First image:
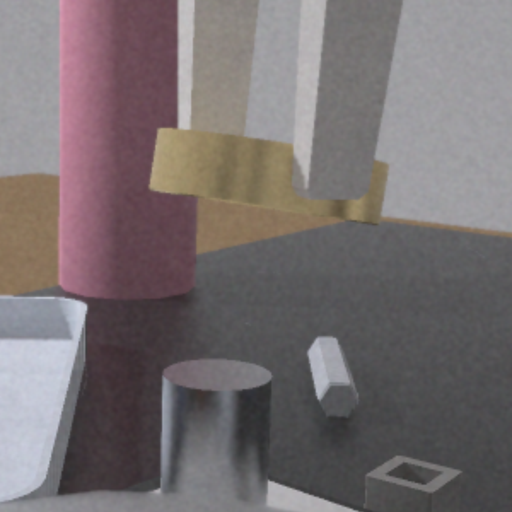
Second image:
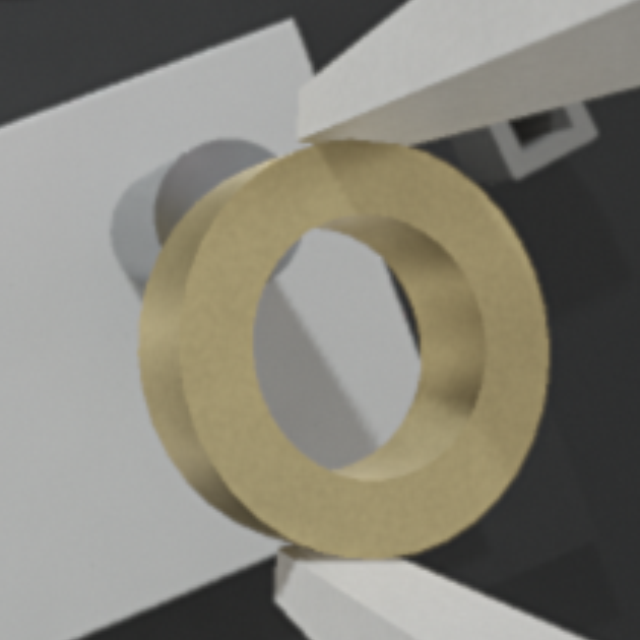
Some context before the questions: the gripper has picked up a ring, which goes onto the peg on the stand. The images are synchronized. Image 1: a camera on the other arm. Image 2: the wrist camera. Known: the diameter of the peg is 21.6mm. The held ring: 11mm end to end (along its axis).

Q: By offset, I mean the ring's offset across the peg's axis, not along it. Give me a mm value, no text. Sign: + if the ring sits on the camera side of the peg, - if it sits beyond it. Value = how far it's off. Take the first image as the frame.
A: 15.4

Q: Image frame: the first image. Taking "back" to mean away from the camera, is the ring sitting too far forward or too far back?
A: too far forward

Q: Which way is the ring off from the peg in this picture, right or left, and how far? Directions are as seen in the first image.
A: Right, 7.7 mm

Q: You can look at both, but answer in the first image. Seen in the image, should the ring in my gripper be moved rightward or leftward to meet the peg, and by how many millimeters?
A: Leftward, 7.7 mm

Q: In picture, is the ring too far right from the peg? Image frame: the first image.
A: Yes

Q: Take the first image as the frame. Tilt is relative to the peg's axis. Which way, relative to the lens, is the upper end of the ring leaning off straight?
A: Away from the lens

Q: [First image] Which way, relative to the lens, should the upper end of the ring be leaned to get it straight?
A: Toward the lens

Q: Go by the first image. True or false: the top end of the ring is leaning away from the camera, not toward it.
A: True

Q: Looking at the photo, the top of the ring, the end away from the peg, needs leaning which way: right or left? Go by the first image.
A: left
